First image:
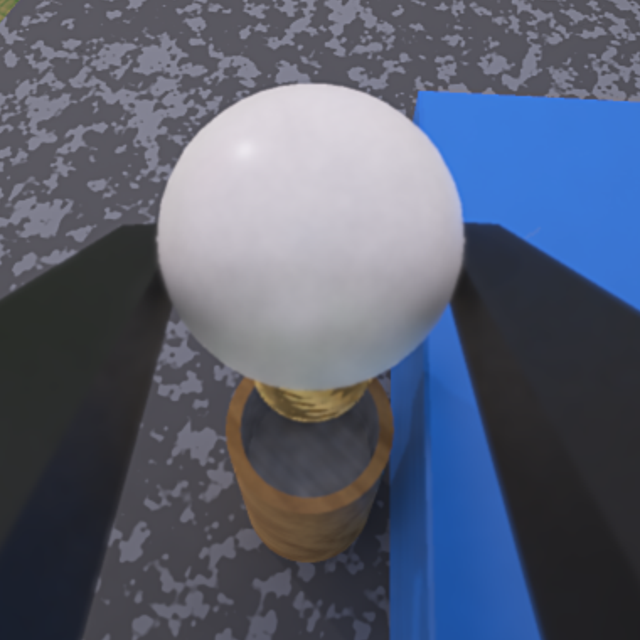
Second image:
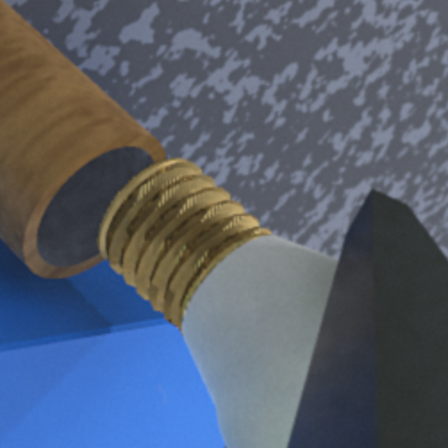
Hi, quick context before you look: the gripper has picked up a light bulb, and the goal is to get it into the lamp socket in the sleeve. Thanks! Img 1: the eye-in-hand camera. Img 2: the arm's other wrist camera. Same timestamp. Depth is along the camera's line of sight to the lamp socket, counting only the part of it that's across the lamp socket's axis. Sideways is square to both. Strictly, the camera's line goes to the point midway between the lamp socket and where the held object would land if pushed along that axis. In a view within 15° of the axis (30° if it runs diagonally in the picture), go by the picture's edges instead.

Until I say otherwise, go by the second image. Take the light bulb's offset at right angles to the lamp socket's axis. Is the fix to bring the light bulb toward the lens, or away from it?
Toward the lens, 6.9 mm.

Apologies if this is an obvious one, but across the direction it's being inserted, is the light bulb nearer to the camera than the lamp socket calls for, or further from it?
further

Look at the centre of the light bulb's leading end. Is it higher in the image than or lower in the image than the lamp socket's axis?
Higher

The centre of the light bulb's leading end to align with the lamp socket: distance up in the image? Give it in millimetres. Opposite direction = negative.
-4.1
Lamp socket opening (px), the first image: (310, 424)
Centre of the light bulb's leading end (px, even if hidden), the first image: (312, 363)
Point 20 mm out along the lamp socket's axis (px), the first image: (310, 373)
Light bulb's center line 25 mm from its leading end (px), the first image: (311, 283)
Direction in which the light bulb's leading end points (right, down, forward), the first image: [-0.03, 0.54, 0.84]
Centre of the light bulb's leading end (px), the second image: (145, 208)
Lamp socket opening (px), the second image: (97, 207)
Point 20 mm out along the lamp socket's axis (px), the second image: (202, 310)
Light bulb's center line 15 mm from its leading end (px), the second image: (224, 281)
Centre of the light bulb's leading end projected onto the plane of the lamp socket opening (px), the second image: (140, 203)
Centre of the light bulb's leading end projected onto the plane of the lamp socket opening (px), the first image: (311, 366)

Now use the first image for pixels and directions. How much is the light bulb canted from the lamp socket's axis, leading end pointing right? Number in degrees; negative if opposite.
0

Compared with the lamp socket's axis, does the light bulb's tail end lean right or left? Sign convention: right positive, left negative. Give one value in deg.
0

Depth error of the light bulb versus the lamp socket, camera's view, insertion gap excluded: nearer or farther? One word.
farther
